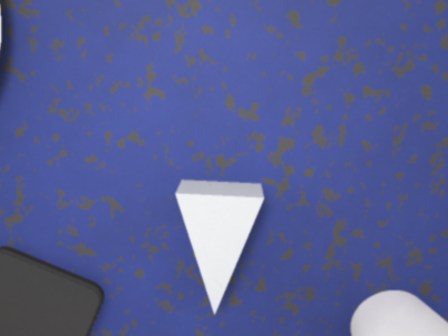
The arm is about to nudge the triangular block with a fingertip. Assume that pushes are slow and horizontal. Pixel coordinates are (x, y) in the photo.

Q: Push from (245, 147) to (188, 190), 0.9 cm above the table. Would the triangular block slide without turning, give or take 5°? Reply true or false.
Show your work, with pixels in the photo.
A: In the photo, it goes mostly left.
The center of mass is at (218, 228).
The push's line passes above the center of mass.
Pushing left, above the center of mass, turns it counterclockwise.
Answer: false
